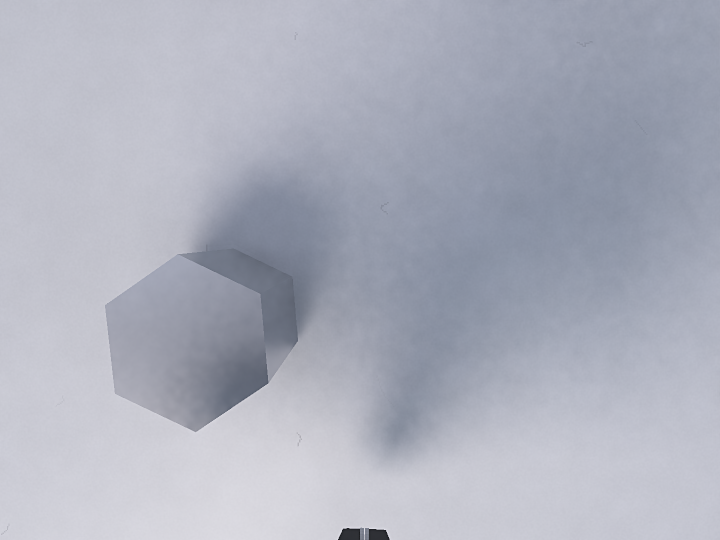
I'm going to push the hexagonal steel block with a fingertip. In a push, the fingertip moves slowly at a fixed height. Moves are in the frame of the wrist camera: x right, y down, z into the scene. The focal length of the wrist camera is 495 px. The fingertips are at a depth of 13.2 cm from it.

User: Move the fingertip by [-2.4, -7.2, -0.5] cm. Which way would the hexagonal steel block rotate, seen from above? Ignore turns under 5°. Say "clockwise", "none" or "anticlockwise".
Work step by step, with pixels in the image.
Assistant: The push goes from [364, 534] to [270, 263].
In the image, it goes mostly up.
The center of mass is at [217, 326].
The push's line passes right of the center of mass.
Pushing up, right of the center of mass, turns it counterclockwise.
Answer: anticlockwise
